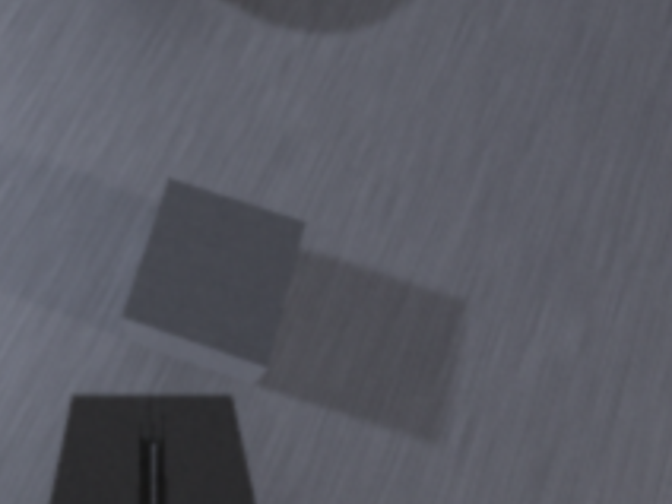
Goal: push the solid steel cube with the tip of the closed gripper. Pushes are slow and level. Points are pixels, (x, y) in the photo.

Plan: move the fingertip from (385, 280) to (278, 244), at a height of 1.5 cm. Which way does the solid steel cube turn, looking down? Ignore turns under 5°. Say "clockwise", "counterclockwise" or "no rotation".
counterclockwise
